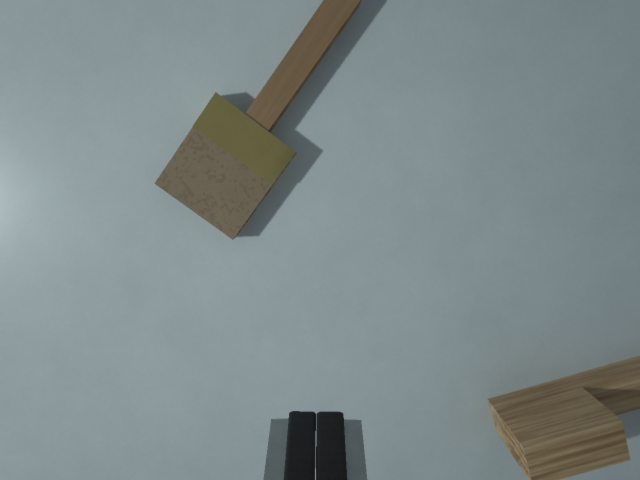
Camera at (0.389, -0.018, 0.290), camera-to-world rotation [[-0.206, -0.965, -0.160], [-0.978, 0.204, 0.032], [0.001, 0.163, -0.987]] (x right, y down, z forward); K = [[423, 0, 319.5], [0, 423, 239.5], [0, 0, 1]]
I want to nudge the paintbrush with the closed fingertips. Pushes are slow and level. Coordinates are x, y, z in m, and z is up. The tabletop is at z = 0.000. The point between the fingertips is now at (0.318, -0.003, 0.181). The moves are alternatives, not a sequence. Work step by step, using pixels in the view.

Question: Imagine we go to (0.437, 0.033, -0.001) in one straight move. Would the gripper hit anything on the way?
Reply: Path of the gripper's tip: (316, 429) to (228, 113)
Height above the table: 0.181 m to -0.001 m
After 0.201 m, a finger hits the paintbrush at (243, 137).
Answer: Yes

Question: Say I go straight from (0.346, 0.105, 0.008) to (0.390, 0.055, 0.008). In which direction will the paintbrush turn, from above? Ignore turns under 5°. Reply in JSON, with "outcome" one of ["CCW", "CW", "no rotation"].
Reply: Center of mass: (252, 130)
Path: (155, 269) to (210, 190)
The line of the push goes through the center of mass.
That leaves almost no lever to turn it.
Answer: {"outcome": "no rotation"}

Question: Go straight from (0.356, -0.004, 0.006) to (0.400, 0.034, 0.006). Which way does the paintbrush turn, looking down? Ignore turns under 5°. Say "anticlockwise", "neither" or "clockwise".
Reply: Center of mass: (252, 130)
Path: (309, 223) to (237, 170)
Looking along the push, its line passes 0.026 m left of the center of mass.
Pushing on the left turns it clockwise.
Answer: clockwise

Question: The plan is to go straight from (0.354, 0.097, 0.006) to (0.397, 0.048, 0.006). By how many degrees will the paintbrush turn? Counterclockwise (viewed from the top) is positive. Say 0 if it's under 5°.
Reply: Center of mass: (252, 130)
Path: (164, 255) to (218, 178)
The line of the push goes through the center of mass.
That leaves almost no lever to turn it.
Answer: 0

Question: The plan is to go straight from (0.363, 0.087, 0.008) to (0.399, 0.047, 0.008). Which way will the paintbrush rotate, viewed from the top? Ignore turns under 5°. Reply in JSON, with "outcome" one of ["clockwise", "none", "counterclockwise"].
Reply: Center of mass: (252, 130)
Path: (173, 240) to (219, 175)
Looking along the push, its line passes 0.001 m left of the center of mass.
That leaves almost no lever to turn it.
Answer: {"outcome": "none"}
